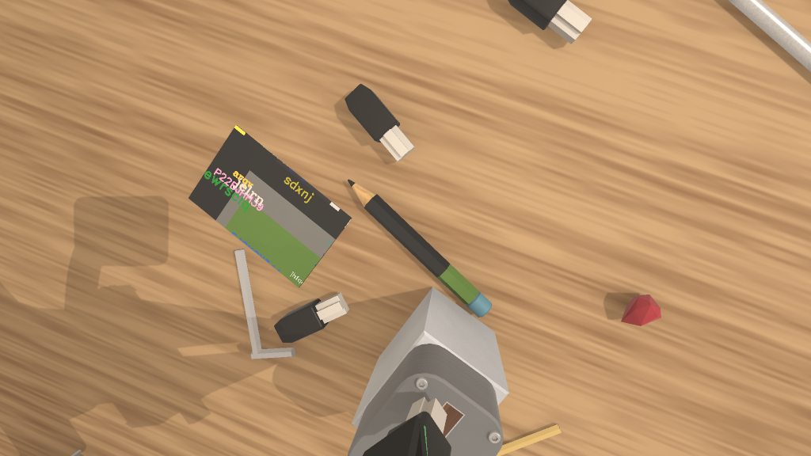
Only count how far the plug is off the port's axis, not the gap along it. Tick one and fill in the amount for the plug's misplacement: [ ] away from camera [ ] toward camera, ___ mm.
Toward camera, 5.2 mm
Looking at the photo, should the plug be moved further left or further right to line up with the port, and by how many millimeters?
Further right, 6.1 mm
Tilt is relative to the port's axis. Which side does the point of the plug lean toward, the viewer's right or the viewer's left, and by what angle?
The viewer's right, 5.7°
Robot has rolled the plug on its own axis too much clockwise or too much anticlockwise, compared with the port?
clockwise
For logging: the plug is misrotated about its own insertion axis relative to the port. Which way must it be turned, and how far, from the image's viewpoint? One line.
counterclockwise 18.4 degrees
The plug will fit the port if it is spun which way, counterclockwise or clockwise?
counterclockwise
